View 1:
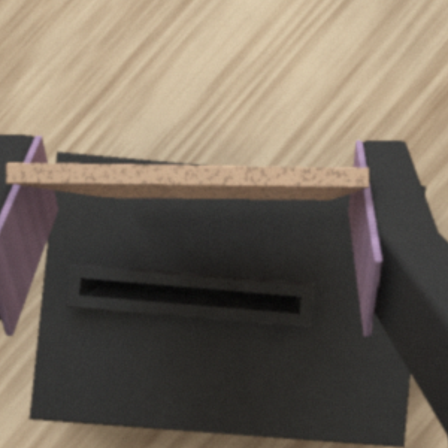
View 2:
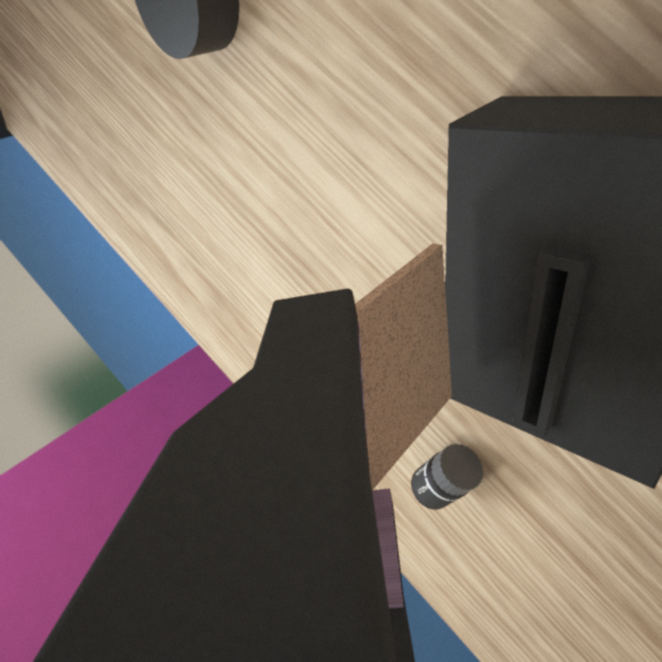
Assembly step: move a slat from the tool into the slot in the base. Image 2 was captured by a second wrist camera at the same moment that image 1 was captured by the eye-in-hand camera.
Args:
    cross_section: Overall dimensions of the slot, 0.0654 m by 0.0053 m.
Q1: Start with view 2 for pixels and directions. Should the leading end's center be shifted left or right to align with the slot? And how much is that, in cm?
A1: 3.1 cm right
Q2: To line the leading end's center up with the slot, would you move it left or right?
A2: right
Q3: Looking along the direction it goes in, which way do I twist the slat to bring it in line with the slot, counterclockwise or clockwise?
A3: Twist it 5° clockwise.
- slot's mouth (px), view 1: [191, 296]
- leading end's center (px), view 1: [219, 192]
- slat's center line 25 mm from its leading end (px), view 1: [212, 188]
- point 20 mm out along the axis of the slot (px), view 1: [183, 303]
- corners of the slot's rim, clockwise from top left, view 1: [80, 277], [301, 296], [300, 314], [78, 295]
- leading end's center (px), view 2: [443, 327]
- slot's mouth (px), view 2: [542, 356]
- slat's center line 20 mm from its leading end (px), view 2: [411, 358]
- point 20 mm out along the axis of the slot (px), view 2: [516, 392]
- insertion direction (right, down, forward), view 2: [0.66, -0.52, 0.55]
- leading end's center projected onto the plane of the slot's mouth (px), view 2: [456, 314]
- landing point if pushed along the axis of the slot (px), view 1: [221, 193]
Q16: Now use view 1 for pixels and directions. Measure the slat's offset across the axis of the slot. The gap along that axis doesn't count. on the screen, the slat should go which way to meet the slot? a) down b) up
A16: a
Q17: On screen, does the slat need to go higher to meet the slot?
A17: No
